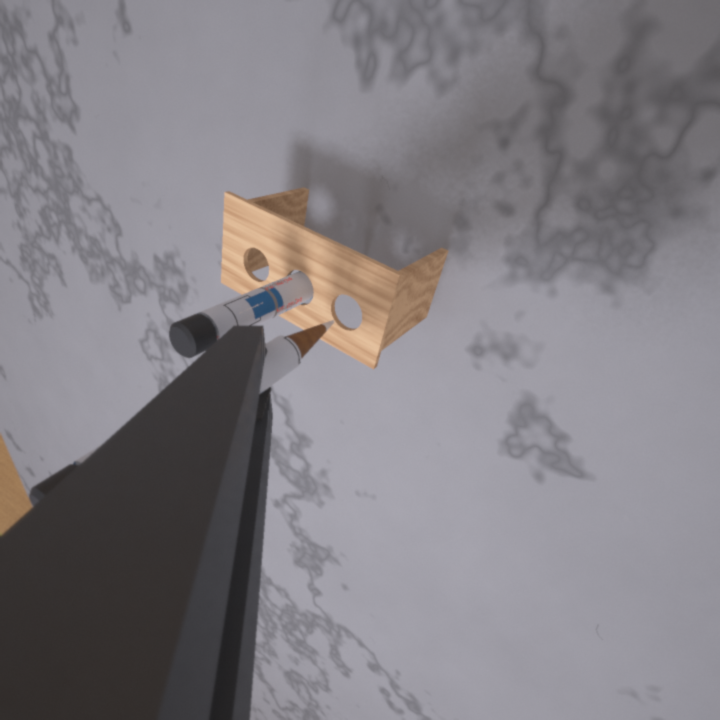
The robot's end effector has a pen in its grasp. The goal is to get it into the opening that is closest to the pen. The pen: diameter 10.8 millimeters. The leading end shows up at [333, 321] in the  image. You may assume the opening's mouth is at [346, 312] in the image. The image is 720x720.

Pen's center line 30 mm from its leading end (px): [271, 362]
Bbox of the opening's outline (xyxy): [330, 294, 362, 330]
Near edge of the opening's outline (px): [359, 305]
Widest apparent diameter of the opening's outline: 38 px
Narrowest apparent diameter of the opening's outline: 29 px
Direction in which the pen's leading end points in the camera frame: [0.54, -0.45, 0.71]
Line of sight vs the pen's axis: 45°
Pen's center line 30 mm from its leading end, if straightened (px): [271, 357]
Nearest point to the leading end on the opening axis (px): [334, 319]
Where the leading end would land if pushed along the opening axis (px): [345, 314]
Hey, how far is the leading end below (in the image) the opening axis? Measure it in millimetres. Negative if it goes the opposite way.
0
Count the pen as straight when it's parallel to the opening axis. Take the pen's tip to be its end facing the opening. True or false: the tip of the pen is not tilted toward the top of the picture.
False
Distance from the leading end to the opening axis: 1 mm
